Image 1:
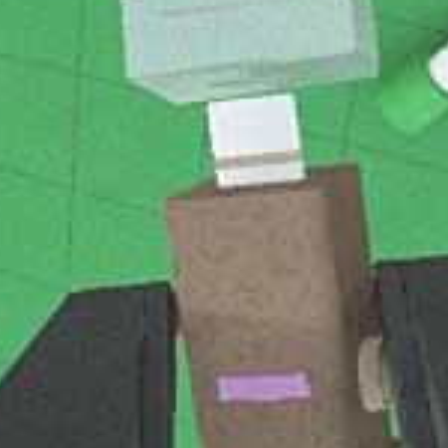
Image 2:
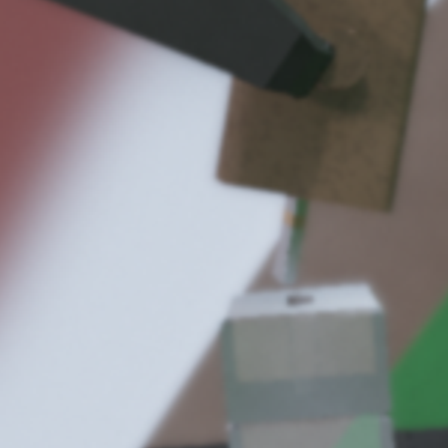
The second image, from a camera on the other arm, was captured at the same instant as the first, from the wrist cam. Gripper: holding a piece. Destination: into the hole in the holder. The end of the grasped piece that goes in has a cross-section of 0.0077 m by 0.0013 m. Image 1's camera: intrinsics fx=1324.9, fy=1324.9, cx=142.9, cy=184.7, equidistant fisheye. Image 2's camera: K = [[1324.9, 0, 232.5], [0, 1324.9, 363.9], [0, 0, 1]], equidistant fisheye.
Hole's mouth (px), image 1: (258, 79)
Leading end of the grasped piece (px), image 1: (251, 98)
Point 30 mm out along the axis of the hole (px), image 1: (290, 433)
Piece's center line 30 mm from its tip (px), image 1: (298, 436)
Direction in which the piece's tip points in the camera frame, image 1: [-0.15, -0.98, -0.12]
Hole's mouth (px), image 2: (300, 299)
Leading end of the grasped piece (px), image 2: (283, 280)
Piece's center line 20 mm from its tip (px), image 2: (325, 41)
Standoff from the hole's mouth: 1.7 mm
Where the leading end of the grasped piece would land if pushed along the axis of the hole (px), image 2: (285, 301)
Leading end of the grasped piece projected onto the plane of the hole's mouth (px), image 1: (249, 78)

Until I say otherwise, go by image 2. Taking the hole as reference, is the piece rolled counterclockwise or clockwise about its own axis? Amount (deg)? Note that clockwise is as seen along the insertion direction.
Counterclockwise, 6.5 deg

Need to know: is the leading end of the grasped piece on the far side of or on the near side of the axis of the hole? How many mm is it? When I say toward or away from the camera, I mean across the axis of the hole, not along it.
Near side, 0.5 mm

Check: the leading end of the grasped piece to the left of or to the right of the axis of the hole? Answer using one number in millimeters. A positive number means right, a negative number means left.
-1.3

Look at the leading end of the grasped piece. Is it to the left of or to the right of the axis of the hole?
Left

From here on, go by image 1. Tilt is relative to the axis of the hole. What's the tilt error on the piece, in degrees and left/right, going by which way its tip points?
2.7° left

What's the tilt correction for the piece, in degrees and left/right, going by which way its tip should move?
2.7° right
